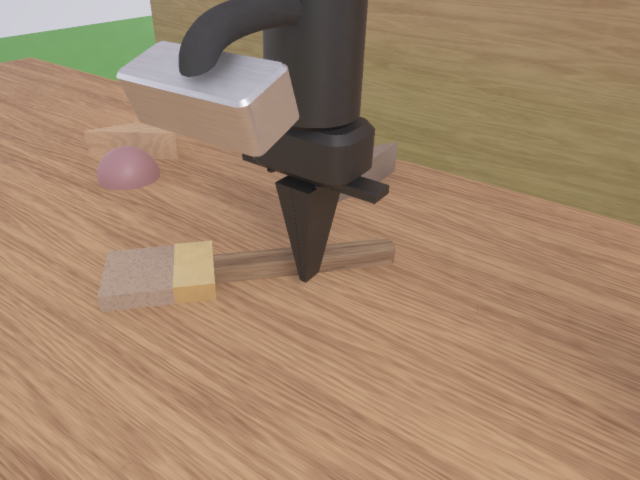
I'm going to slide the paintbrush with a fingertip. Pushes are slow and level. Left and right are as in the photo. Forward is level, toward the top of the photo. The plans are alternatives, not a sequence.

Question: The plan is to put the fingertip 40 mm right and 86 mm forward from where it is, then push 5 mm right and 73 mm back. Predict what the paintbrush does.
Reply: It slides, and turns clockwise by about 15° (seen from above).

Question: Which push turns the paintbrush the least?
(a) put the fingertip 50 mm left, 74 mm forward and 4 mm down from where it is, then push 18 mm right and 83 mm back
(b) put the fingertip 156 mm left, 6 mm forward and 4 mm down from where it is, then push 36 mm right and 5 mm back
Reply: (b)

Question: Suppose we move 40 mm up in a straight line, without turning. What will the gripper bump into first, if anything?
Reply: Nothing
